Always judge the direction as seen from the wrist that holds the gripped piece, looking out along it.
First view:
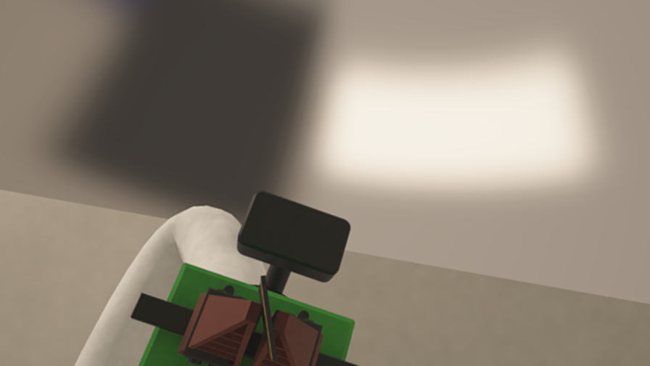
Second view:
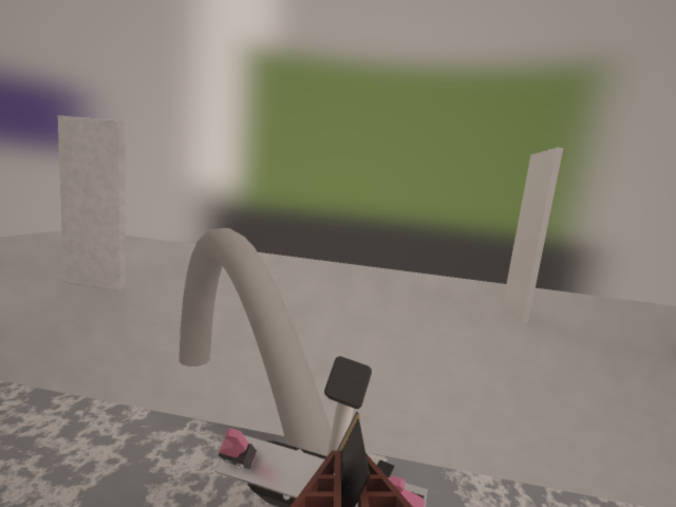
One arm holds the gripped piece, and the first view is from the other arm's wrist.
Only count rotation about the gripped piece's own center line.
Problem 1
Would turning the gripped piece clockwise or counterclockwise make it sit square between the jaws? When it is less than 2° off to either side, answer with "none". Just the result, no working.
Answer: Counterclockwise
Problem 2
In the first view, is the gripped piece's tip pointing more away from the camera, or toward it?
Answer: Toward
